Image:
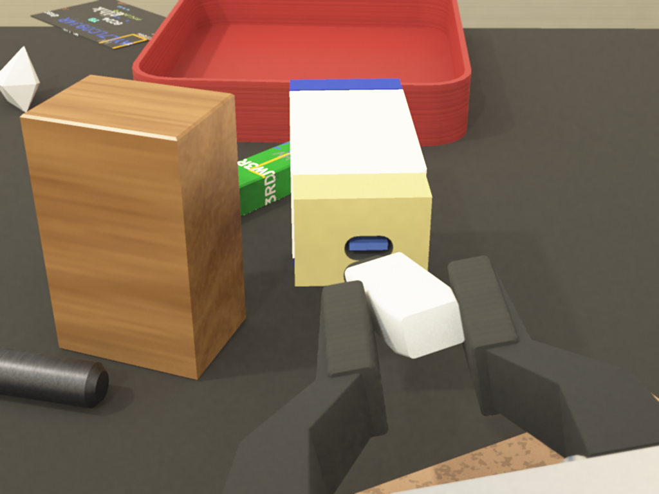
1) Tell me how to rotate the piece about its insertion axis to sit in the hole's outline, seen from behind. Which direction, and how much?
Clockwise, 11 degrees

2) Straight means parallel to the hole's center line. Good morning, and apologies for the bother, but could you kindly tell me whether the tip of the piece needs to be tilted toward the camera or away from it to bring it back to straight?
Toward

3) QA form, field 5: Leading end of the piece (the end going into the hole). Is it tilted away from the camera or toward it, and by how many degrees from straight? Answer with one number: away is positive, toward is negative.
14°

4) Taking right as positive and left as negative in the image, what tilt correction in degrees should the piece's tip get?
14°

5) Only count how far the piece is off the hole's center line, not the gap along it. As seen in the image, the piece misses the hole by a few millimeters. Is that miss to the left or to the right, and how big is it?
To the left, 1.2 mm

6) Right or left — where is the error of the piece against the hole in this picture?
Left

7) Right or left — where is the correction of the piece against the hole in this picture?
Right
